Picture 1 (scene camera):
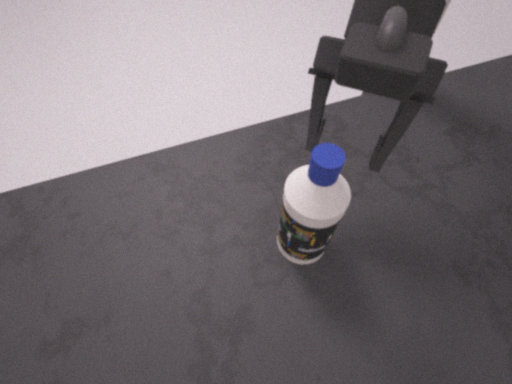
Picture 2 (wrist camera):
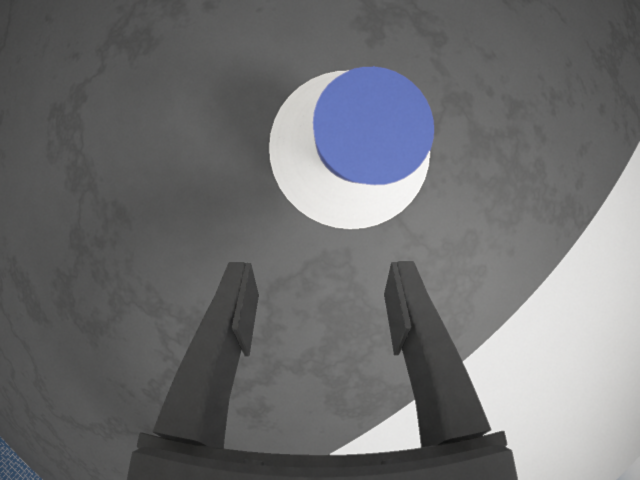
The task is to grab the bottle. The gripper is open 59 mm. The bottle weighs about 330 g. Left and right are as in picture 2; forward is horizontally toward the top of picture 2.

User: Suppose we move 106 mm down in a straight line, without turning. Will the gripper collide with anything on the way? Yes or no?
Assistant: Yes
